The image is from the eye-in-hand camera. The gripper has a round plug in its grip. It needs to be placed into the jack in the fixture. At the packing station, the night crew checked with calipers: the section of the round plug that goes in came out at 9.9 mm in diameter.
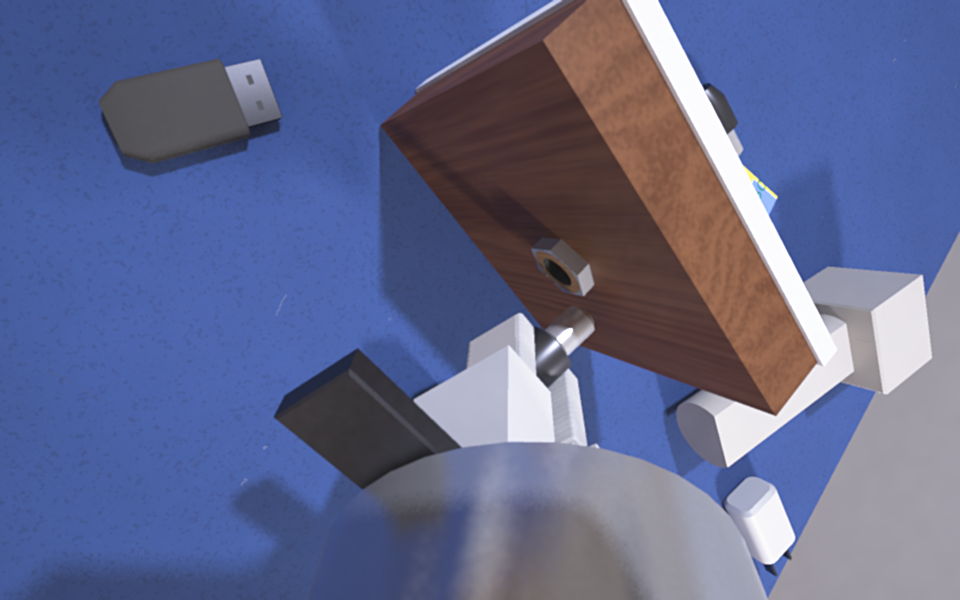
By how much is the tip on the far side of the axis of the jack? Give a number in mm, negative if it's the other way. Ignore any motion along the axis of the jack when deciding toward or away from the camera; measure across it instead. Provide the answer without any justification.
6.8
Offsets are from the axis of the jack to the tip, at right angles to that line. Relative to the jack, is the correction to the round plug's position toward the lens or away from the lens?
Toward the lens
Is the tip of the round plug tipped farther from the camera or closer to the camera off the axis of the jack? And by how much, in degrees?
Farther, 1.6°
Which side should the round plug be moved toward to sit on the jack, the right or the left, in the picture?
left
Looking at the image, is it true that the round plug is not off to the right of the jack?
No
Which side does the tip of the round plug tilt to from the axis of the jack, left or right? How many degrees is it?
Right, 4.4°
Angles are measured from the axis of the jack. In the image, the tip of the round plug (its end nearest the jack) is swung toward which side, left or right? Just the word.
right
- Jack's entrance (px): [557, 272]
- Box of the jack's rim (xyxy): [543, 258, 571, 285]
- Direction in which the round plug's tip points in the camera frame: [0.74, -0.63, 0.24]
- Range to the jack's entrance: 16.2 cm
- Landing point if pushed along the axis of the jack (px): [588, 311]
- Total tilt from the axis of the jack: 4.6°
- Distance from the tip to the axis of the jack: 15.9 mm
